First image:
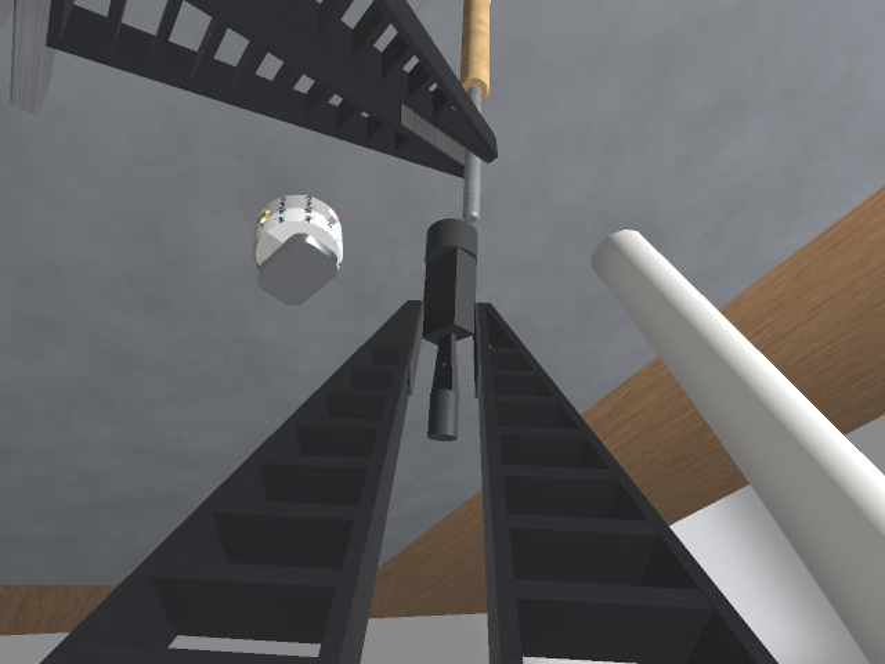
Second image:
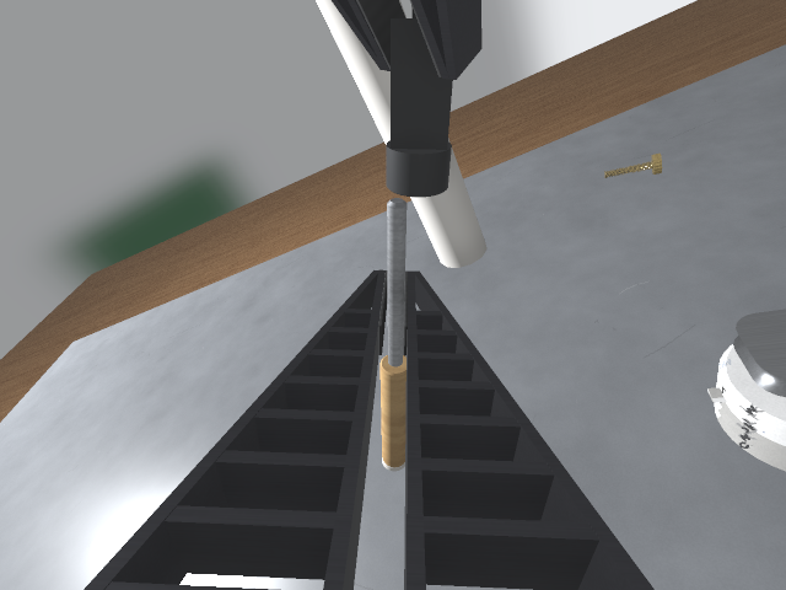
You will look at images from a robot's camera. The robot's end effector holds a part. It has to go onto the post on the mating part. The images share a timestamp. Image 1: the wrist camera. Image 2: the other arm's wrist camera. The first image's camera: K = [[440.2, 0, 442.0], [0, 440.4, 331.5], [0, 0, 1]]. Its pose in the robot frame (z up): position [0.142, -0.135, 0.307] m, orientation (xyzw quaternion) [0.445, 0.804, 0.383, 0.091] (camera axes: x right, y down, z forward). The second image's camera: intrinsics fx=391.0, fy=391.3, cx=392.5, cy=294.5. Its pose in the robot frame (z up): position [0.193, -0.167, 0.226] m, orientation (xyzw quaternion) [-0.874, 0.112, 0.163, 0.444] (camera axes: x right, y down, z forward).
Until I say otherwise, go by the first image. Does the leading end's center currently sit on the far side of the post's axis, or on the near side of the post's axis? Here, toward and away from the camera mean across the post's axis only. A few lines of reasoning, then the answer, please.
The first image: leading end at (452, 235), post at (471, 218)
The second image: leading end at (417, 186), post at (397, 200)
Let g be the gap along the axis, d the offset away from the first image's camera, and s the offset to the right in the first image
s ≈ -5.9 mm
In the first image it looks 5.1 mm out along the axis: 0.75 g + 0.66 d + 0.02 s = 5.1
In the second image it looks 5.3 mm across the axis (right is positive): 0.74 d - 0.68 s = 5.3
Solving: g = 5.4 mm, d = 1.7 mm
Final answer: Far side
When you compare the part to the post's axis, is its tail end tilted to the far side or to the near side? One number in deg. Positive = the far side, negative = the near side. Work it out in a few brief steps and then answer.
If it were straight, the part would be seen about 51° from end-on
It's seen about 51° from end-on
Its tail end leans 51 - 51 = 0°
Final answer: 0
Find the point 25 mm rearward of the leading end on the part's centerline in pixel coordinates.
(449, 301)
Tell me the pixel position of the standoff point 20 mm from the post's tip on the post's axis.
(469, 270)
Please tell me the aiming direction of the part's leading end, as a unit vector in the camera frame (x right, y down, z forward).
[0.05, -0.89, 0.45]
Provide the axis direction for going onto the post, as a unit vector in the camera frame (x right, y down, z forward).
[0.05, -0.89, 0.45]
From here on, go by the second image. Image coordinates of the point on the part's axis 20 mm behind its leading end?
(420, 103)
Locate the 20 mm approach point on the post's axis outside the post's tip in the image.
(397, 124)
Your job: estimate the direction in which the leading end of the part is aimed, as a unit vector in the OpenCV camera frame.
[0.00, 0.81, 0.58]
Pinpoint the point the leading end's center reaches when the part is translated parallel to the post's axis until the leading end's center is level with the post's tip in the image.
(416, 205)
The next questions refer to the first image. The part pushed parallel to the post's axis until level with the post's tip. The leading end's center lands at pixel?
(452, 222)
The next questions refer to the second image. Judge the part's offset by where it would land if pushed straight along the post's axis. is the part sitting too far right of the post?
yes
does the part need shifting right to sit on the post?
no
